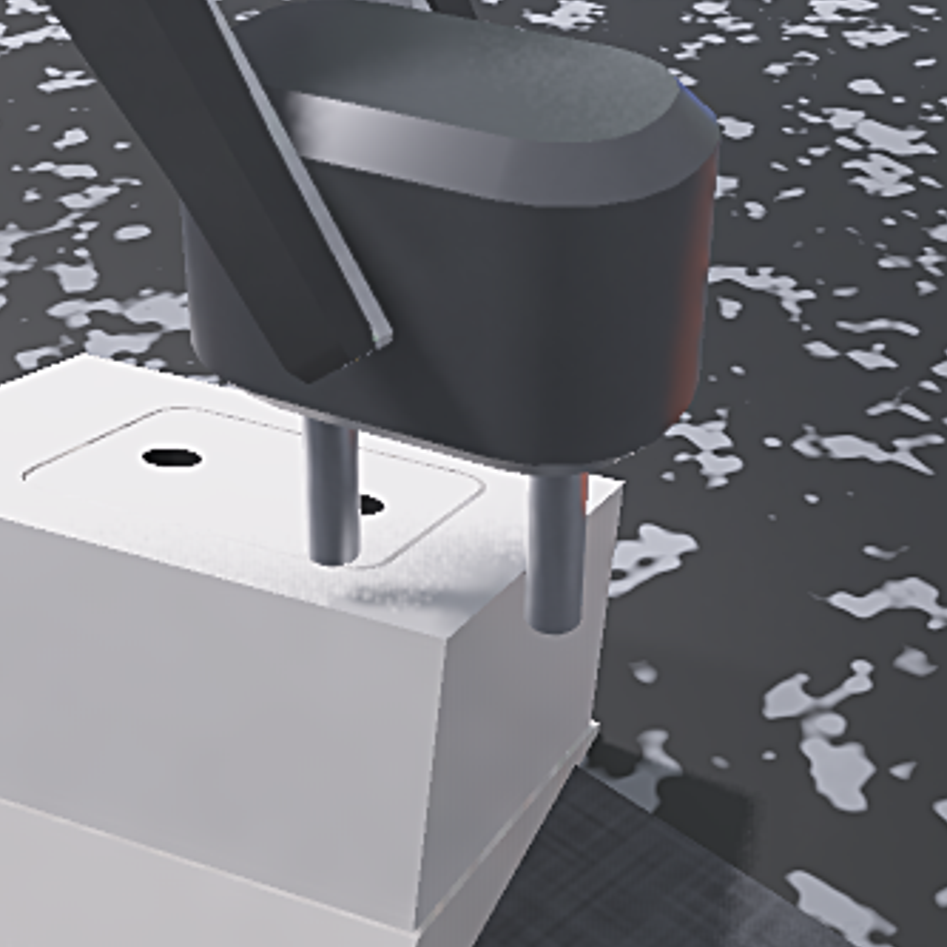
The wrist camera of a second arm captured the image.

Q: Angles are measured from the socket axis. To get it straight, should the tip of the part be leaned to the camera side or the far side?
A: Lean it 15° to the camera side.
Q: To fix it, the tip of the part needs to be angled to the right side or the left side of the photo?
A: It needs to be angled to the left side.
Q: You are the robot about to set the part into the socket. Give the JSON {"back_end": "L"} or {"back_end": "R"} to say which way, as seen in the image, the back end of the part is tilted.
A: {"back_end": "L"}
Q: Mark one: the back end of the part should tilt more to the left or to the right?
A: right
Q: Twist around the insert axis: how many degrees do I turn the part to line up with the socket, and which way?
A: 2°, counterclockwise
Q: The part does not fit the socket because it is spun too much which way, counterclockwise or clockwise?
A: clockwise
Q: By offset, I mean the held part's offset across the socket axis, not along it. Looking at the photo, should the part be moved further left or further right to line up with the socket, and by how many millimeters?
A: Further left, 16 mm
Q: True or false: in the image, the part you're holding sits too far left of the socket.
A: False
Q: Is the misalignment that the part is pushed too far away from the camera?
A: No
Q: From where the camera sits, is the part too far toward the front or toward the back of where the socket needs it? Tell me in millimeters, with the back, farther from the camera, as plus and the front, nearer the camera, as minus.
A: -29 mm
